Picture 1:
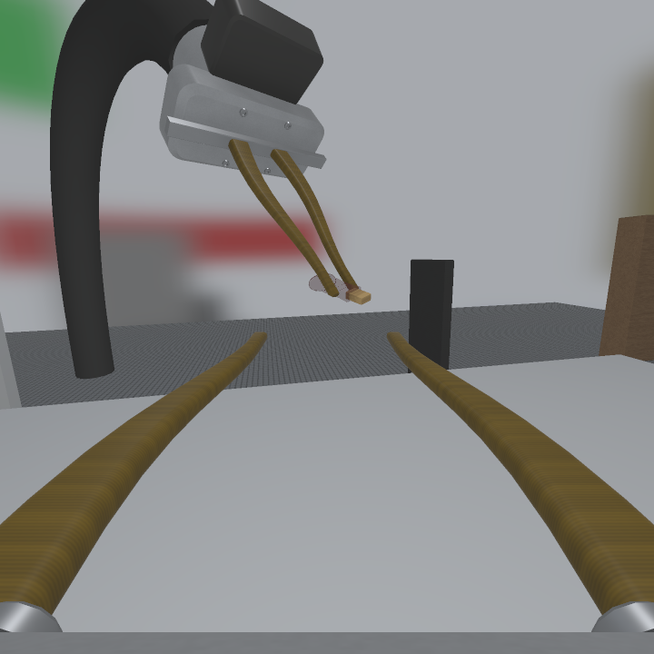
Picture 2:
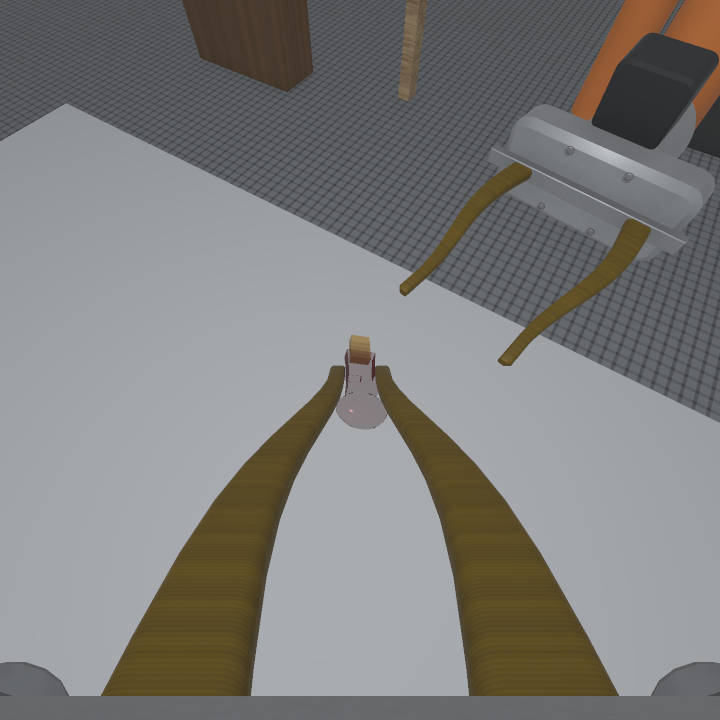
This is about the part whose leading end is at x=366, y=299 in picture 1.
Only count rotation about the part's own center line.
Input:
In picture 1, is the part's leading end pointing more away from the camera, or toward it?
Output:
Toward
